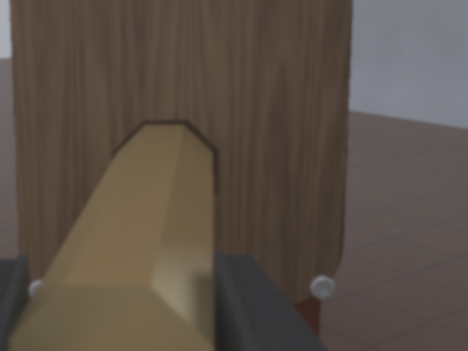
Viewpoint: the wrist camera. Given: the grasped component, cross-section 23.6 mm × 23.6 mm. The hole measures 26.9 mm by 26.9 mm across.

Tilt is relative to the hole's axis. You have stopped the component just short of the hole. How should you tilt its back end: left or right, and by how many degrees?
Right, 6°

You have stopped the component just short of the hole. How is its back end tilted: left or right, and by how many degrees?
Left, 6°

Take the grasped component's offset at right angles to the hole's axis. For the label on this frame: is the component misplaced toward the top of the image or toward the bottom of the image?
Top

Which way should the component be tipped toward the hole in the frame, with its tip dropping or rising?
rising
